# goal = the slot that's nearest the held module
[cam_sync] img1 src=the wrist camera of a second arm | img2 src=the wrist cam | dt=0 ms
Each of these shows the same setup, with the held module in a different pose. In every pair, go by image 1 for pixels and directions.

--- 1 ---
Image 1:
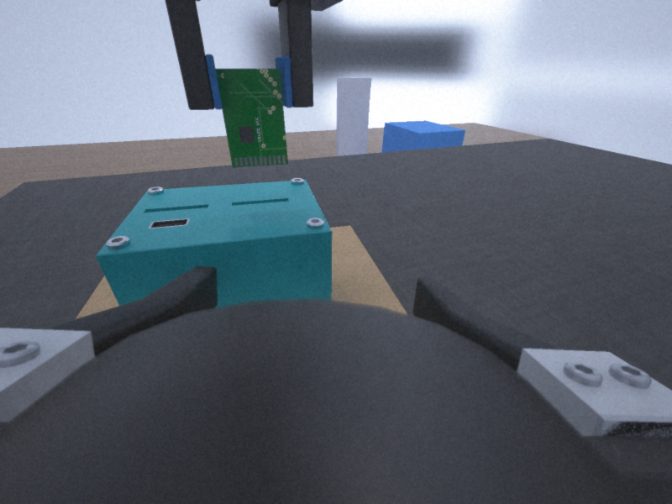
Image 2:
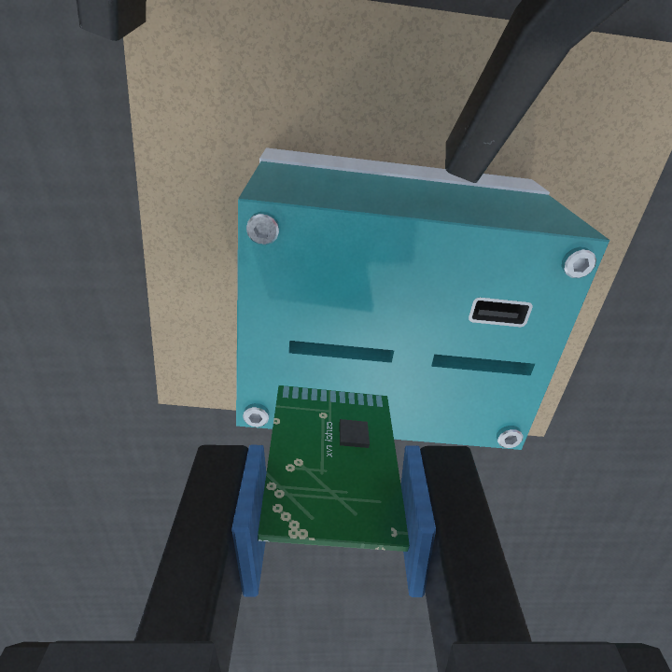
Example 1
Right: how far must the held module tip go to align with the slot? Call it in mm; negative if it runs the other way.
-2
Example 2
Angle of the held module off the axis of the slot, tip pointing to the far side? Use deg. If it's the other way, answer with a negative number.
-2
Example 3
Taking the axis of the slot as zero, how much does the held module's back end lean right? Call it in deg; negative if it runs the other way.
-1

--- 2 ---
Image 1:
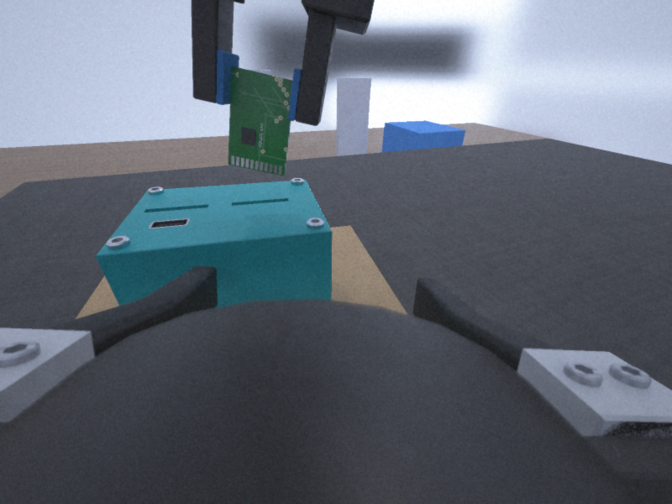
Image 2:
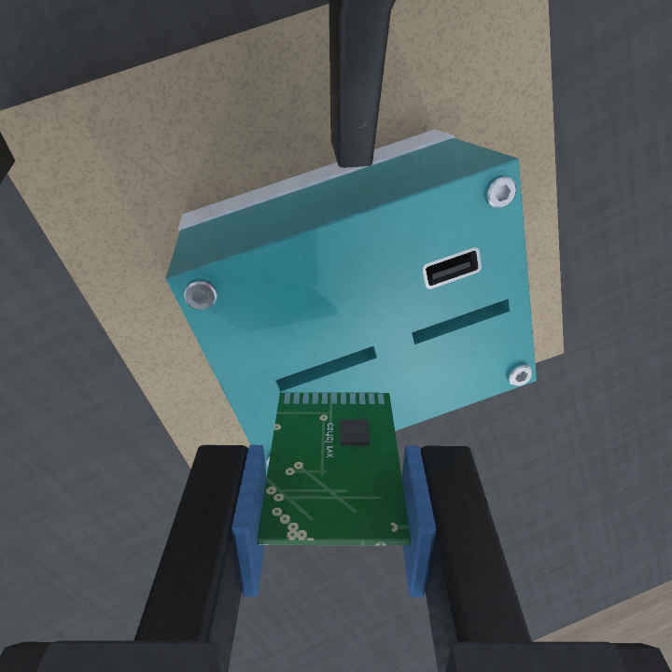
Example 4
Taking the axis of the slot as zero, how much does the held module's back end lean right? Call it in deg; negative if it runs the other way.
11

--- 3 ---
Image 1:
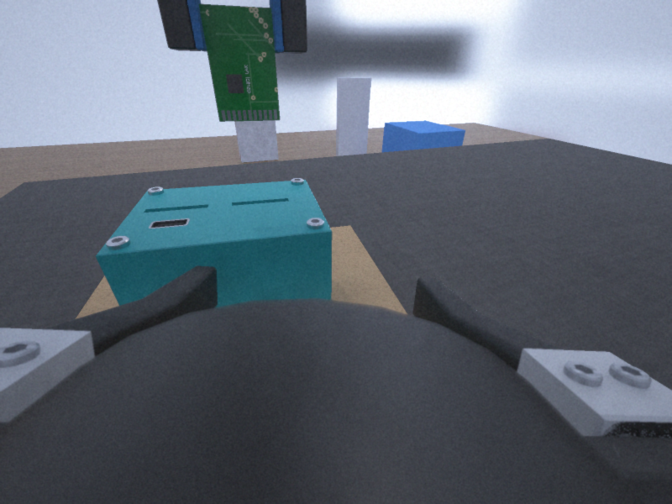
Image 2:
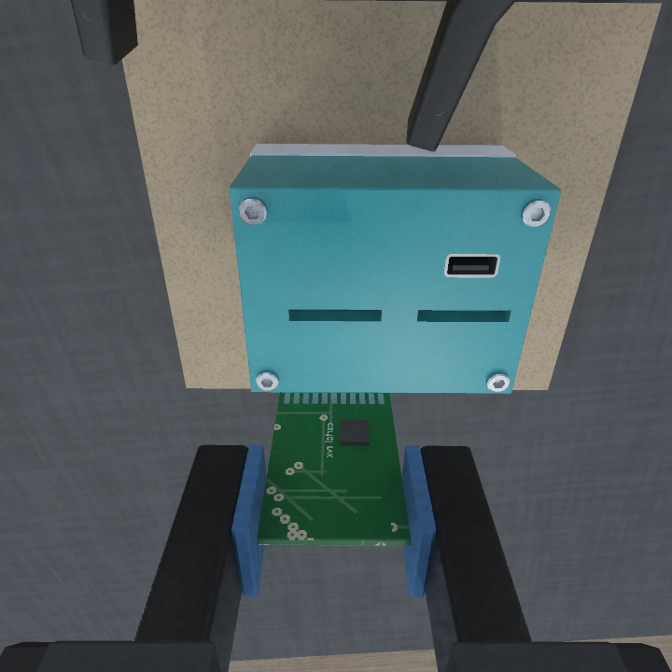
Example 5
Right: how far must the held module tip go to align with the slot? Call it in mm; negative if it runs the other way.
0
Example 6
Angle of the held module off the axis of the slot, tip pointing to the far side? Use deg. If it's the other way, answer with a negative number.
0
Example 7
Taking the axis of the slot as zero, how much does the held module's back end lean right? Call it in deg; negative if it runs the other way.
0
